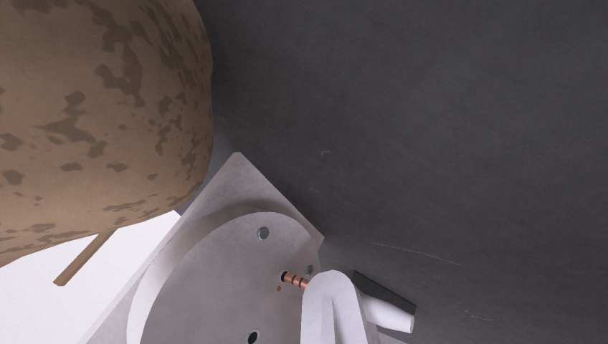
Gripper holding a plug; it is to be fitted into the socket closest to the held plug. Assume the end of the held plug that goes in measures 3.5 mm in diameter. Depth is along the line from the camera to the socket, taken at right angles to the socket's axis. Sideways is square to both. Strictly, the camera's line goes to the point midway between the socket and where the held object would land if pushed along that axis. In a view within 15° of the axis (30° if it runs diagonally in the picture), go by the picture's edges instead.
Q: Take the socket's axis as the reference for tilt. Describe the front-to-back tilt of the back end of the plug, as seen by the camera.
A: Leaning away from the camera
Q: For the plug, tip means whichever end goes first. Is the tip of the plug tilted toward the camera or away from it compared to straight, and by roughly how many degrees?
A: Toward the camera, 7°
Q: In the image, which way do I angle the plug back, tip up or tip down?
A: Tip up
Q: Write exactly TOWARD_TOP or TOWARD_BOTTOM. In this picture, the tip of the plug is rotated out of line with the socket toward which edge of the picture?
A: TOWARD_BOTTOM
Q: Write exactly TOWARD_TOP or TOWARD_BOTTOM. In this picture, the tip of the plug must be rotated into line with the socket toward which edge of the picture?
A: TOWARD_TOP
